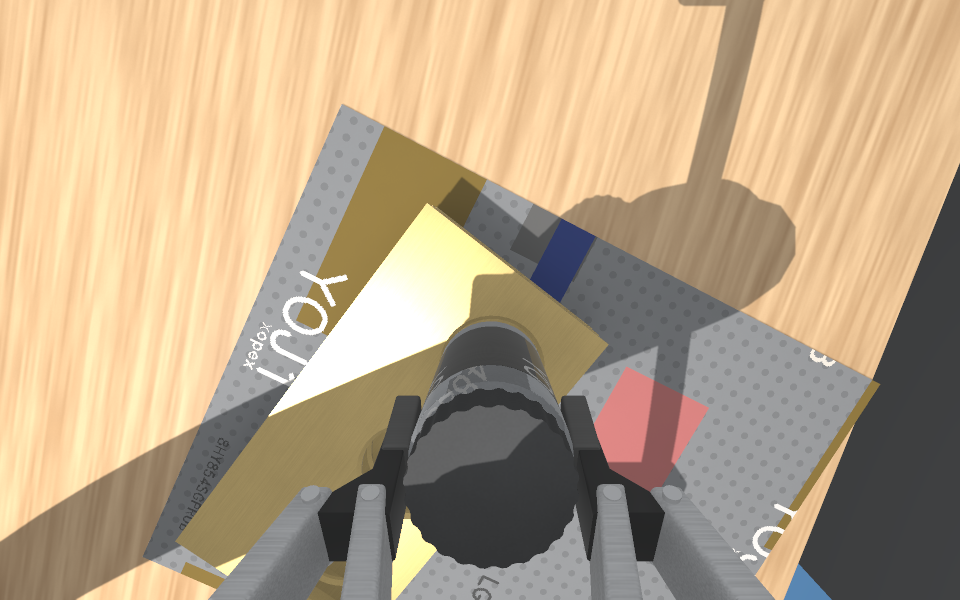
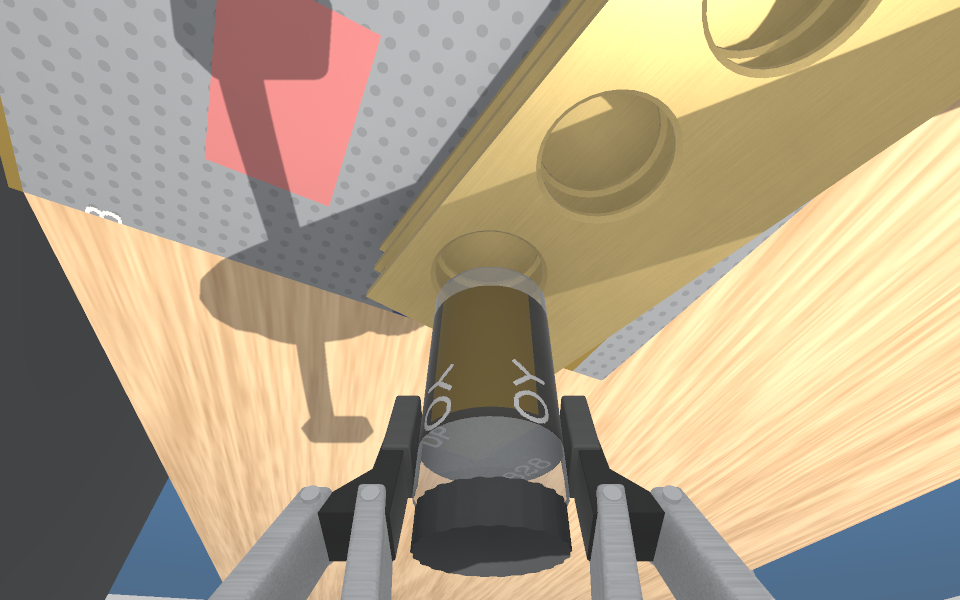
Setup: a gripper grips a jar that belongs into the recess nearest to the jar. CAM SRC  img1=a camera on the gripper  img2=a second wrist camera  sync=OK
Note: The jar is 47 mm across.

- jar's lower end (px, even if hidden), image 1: [490, 369]
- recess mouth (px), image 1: [491, 367]
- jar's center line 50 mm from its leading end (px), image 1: [490, 413]
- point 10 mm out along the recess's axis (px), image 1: [492, 373]
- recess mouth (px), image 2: [489, 277]
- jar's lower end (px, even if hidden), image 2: [490, 305]
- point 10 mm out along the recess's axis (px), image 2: [489, 293]
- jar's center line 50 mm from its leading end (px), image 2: [490, 405]
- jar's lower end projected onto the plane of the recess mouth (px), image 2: [490, 283]
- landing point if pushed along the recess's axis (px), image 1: [490, 361]

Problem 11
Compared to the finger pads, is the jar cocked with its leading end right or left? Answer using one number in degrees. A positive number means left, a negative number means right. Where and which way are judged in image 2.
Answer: 0

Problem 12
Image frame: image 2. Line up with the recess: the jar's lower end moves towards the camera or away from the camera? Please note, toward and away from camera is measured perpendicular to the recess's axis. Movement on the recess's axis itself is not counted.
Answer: towards
